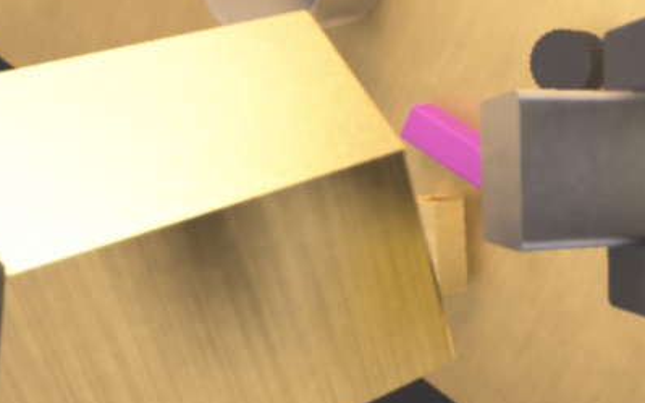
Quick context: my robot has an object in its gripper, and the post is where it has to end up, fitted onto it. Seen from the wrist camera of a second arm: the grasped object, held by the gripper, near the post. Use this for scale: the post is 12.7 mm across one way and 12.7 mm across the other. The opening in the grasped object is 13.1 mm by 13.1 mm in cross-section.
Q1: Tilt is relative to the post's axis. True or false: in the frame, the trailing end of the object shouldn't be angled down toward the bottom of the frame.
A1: True
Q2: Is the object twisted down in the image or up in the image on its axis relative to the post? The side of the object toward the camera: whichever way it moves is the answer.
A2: Down
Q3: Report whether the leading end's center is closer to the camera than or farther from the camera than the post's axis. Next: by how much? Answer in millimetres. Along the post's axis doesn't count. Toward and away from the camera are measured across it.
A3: Farther, 0.8 mm
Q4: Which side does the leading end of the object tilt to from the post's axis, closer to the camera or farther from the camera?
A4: Farther
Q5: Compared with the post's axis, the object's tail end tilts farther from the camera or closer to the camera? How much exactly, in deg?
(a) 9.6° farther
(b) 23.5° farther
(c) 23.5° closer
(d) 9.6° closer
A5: d
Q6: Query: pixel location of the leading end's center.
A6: [362, 207]
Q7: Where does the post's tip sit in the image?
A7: [499, 171]
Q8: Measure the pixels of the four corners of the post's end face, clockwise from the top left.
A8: [479, 102], [518, 88], [522, 253], [482, 240]
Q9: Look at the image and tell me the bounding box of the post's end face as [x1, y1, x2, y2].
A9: [479, 88, 522, 253]
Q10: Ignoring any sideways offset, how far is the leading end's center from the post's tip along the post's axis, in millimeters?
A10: 11.1 mm
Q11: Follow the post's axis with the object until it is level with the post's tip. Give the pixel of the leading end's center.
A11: [497, 202]
